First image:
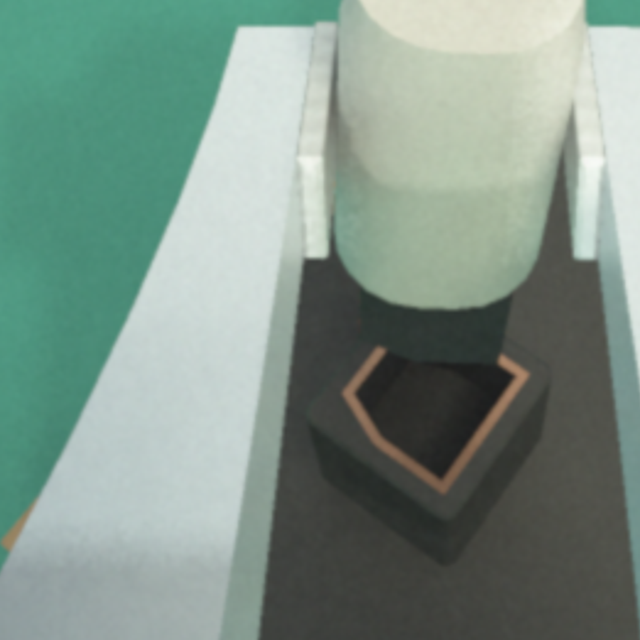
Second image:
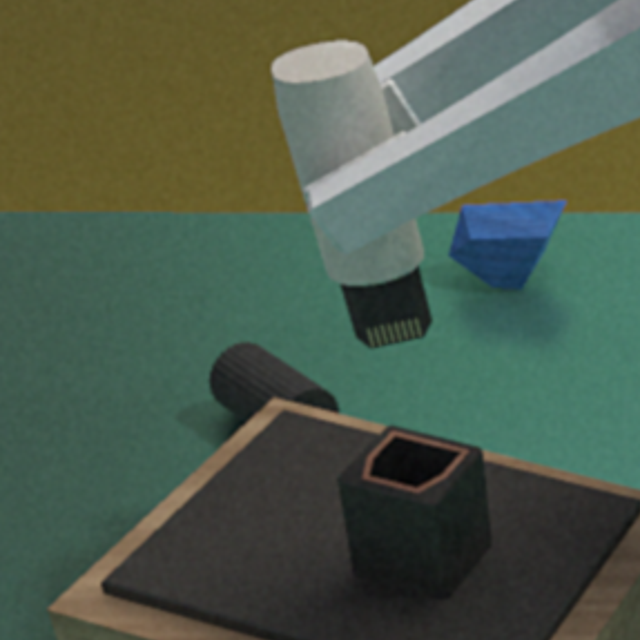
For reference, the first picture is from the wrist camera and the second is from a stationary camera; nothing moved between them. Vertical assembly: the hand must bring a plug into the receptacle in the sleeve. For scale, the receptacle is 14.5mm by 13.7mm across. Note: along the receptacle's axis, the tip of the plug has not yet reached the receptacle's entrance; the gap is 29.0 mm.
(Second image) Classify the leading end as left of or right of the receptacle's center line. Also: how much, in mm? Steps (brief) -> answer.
Leading end at (394, 327), receptacle at (410, 462)
Gap along the axis ≈ 29.0 mm
Pushed straight in, it lands at (411, 462)
Its miss has a component of 1.0 px right
Scale that way ≈ 5.4 px/mm
Offset = 1.0 / 5.4 = 0.2 mm
Answer: 0.2 mm right

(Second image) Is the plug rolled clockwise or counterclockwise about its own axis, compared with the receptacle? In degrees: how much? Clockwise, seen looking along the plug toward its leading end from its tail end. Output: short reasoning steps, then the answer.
Across its leading end, its midline runs from (355, 335) to (432, 318)
Matched to the receptacle, that would run from (360, 323) to (427, 330)
So it's rolled about 35° counterclockwise
Answer: 35° counterclockwise

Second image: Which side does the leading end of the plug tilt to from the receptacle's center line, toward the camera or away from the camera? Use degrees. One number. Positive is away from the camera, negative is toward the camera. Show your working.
If it were straight, the plug would be seen about 60° from end-on
It's seen about 64° from end-on
Its tail end leans 64 - 60 = 4° away from the camera, so its leading end points toward the camera
Answer: -4

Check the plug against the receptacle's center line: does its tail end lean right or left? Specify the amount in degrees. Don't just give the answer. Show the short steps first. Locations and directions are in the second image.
Leading end at (394, 327)
30 mm back along its center line: (348, 165)
If it were straight, that would be at (373, 167)
The difference has a component of 23.8 px left
At about 6.17 px/mm, that's 23.8 / 6.17 = 3.9 mm
Its tail end leans asin(3.9 / 30) = 7° that way, so its leading end points right
Answer: 7° left
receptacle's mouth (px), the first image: (429, 392)
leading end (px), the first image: (428, 296)
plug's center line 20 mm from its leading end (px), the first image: (442, 181)
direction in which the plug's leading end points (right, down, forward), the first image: [-0.06, 0.62, 0.78]
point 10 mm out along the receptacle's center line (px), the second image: (404, 418)
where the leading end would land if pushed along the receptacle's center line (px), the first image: (431, 394)

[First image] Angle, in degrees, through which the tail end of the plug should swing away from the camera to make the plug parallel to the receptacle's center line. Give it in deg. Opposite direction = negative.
-7

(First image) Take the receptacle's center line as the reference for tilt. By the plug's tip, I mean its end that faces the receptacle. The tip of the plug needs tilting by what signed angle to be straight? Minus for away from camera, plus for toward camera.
-7°
